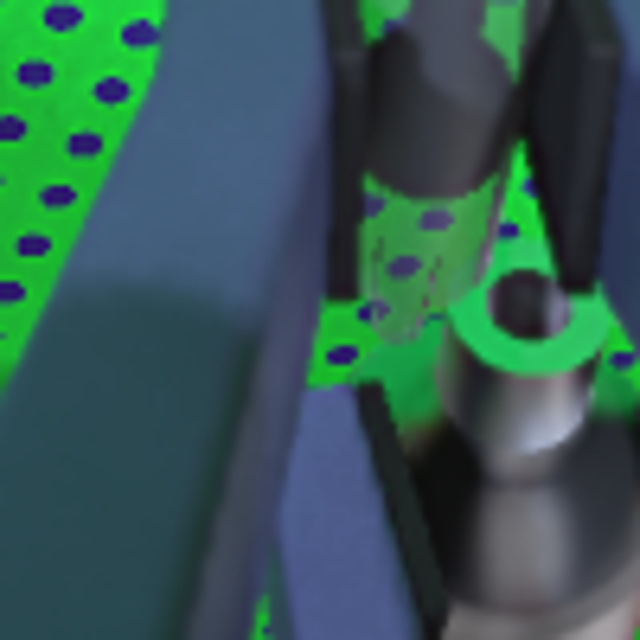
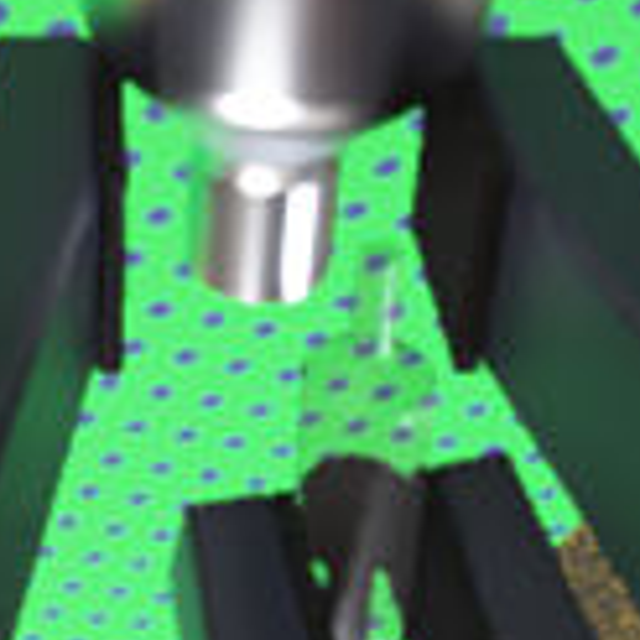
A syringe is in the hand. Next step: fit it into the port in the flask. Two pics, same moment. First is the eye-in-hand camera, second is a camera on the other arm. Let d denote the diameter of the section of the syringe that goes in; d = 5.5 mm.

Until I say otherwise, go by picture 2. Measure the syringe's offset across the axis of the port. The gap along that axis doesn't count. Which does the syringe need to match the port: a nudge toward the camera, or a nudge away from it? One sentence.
It needs a nudge toward the camera.
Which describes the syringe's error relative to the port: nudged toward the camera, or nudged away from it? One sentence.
It's nudged away from the camera.
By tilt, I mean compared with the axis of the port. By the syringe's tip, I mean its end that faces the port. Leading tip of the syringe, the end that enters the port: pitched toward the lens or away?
Away
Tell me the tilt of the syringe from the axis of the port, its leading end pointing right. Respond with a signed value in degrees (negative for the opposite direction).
-2
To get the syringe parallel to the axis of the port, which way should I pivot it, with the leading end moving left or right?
right
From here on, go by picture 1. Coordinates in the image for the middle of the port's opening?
(528, 305)
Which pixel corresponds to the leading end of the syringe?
(396, 322)
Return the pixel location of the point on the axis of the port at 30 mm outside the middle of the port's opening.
(571, 101)
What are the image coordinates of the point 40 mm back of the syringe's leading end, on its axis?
(435, 80)
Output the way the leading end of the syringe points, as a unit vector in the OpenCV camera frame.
[0.03, 0.58, 0.81]
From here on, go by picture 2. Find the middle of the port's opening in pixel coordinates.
(257, 253)
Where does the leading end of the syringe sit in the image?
(380, 251)
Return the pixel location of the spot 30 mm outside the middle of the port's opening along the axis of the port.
(239, 459)
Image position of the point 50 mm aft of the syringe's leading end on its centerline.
(347, 604)
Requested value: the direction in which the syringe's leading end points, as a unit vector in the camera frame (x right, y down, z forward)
[-0.02, -0.86, -0.51]
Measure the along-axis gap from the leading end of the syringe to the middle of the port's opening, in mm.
0 mm
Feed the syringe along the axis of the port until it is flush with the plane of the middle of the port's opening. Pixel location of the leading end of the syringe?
(380, 248)
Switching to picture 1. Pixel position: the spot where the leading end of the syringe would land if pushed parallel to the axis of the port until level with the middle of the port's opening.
(396, 325)
